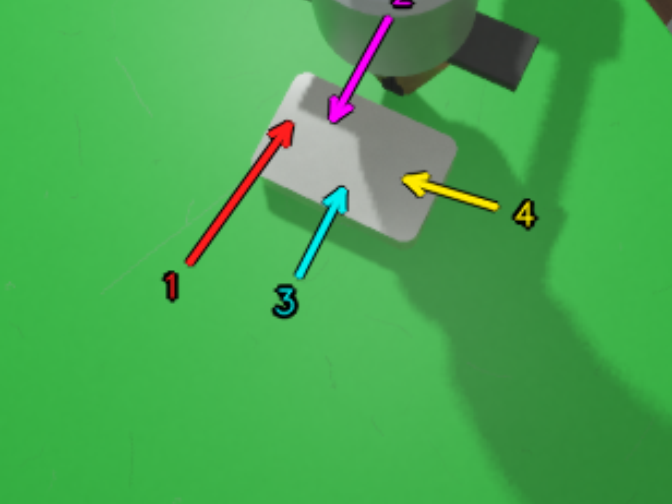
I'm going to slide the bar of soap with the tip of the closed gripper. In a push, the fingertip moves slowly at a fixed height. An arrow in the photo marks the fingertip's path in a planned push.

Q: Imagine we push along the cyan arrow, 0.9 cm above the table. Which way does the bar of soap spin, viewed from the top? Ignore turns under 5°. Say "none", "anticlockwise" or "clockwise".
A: none
